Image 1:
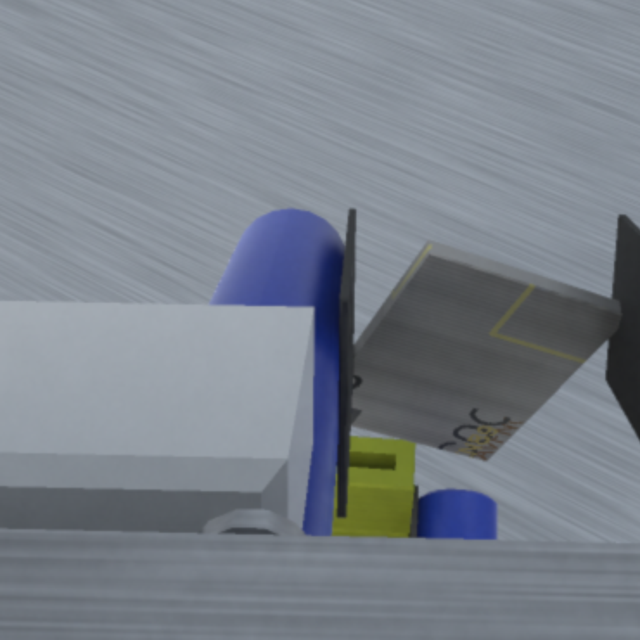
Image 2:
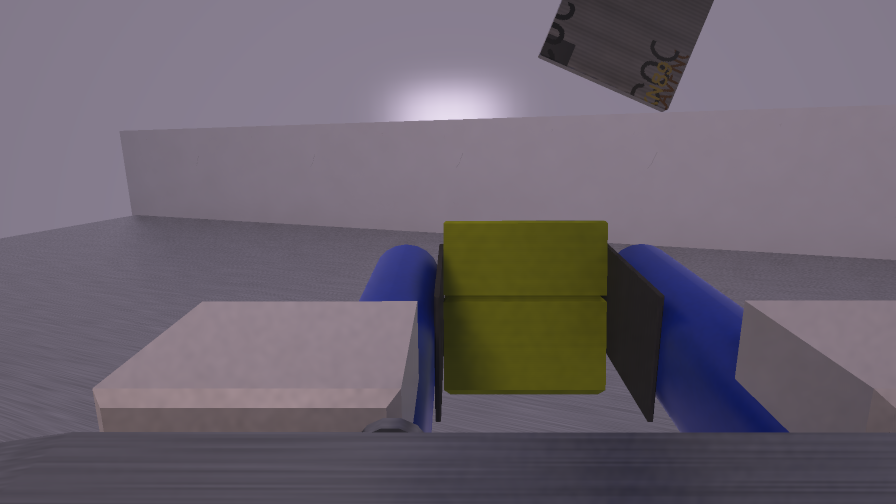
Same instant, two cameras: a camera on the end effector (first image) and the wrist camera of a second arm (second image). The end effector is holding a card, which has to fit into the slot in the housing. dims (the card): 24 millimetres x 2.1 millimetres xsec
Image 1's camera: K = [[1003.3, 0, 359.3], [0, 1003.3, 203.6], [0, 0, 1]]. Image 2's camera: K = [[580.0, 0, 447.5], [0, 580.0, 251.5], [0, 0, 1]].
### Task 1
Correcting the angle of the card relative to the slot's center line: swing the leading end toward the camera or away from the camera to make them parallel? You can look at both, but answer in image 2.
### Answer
Away
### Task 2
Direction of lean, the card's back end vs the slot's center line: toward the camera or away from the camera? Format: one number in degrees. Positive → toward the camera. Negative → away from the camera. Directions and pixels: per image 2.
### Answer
-7
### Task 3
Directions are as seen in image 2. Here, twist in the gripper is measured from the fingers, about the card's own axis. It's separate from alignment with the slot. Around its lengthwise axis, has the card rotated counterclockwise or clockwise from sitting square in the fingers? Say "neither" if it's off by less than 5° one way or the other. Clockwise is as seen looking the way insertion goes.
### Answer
neither
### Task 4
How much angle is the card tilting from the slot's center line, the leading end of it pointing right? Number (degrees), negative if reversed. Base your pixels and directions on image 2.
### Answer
-22
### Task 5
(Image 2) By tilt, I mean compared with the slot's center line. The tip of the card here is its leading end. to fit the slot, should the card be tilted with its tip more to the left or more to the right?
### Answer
right
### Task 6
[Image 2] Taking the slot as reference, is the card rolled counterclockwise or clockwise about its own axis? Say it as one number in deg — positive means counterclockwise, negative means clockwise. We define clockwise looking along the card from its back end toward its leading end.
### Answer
3
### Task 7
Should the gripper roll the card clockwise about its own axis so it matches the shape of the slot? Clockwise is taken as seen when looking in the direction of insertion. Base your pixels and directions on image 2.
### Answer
Yes
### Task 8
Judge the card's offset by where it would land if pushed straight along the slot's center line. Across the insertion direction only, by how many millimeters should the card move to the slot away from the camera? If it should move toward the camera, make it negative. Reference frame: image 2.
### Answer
+7 mm
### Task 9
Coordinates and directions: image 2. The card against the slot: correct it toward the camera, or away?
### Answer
away
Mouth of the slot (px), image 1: (313, 456)
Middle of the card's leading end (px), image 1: (401, 433)
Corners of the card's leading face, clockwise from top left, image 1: (312, 402), (484, 448), (486, 462), (311, 417)
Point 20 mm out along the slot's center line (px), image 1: (311, 378)
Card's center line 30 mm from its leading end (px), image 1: (522, 289)
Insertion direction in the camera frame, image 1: [-0.02, 0.70, 0.71]
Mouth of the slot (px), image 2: (522, 220)
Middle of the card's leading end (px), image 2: (602, 84)
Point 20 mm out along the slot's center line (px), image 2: (523, 115)
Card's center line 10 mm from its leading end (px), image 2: (624, 30)
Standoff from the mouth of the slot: 24 mm
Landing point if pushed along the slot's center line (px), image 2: (600, 221)
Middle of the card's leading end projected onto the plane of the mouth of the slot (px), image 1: (393, 522)
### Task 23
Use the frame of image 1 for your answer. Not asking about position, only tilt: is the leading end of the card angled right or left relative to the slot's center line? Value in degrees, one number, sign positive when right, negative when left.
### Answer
-23
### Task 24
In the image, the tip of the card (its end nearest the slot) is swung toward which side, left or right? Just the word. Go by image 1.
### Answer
left
